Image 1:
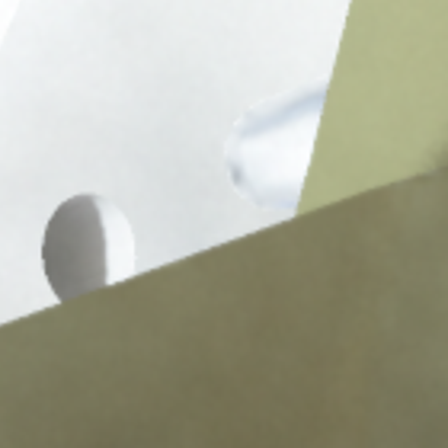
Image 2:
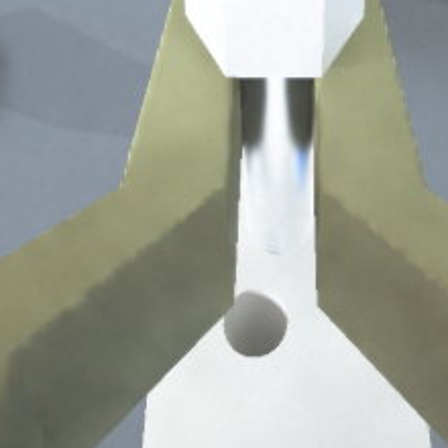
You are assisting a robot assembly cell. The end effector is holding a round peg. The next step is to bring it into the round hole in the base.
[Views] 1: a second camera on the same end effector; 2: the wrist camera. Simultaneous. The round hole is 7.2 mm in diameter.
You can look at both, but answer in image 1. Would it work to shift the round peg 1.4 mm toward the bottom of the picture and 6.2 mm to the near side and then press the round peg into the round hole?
No. Swing the round peg's tail end 7.6 degrees to the near side, pivoting on its tip. Then make that move, and push it straight in.
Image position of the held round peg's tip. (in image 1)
[237, 168]
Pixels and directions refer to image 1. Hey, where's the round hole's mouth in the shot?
[89, 252]
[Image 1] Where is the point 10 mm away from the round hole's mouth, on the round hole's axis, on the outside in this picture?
[198, 209]
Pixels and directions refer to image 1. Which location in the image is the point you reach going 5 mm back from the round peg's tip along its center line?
[299, 144]
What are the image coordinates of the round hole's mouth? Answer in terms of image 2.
[255, 322]
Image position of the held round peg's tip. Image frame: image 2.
[279, 237]
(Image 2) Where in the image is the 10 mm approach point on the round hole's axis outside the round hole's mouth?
[242, 280]
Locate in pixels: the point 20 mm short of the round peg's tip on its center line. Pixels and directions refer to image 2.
[276, 120]
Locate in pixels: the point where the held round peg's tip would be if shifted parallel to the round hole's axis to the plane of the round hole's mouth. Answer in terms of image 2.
[286, 271]
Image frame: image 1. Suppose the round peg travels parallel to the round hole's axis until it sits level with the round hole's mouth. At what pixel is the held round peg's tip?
[156, 201]
